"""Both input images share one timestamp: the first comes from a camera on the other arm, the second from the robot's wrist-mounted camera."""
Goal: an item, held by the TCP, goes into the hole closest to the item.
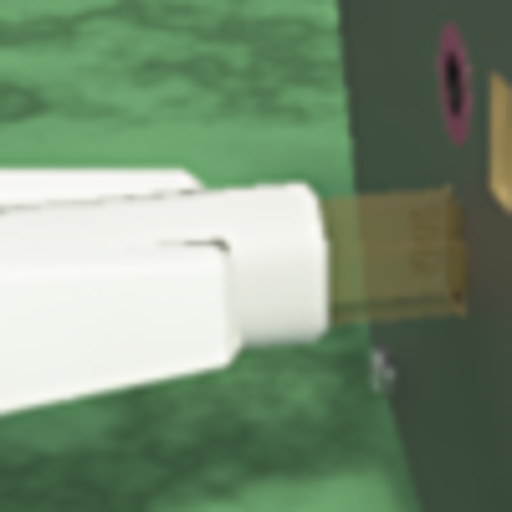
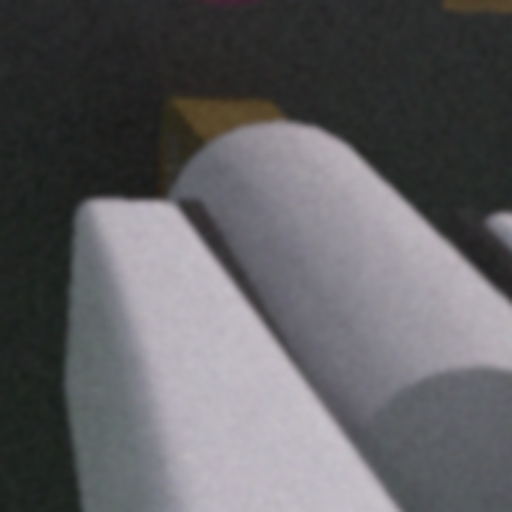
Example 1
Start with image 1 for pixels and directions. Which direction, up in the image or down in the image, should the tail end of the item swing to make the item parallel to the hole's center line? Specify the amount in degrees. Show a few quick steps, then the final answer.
Tip at [453, 250]
20 mm back along its center line: [266, 267]
If it were straight, that would be at [267, 268]
The difference has a component of 1.3 px up in the image
At about 9.6 px/mm, that's 1.3 / 9.6 = 0.1 mm
Its tail end leans asin(0.1 / 20) = 0° that way
=> 0 deg
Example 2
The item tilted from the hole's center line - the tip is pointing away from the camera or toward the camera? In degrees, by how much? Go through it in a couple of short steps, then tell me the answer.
If it were straight, the item would be seen about 77° from end-on
It's seen about 77° from end-on
Its tail end leans 77 - 77 = 0°
=> 0 deg
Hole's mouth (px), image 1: [455, 252]
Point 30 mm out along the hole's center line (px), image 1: [173, 280]
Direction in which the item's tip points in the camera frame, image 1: [0.96, -0.08, 0.27]
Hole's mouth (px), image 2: [213, 188]
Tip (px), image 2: [213, 184]
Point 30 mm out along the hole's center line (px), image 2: [337, 358]
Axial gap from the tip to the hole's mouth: 0.2 mm
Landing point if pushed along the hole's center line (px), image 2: [213, 183]
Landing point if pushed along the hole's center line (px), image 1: [454, 250]
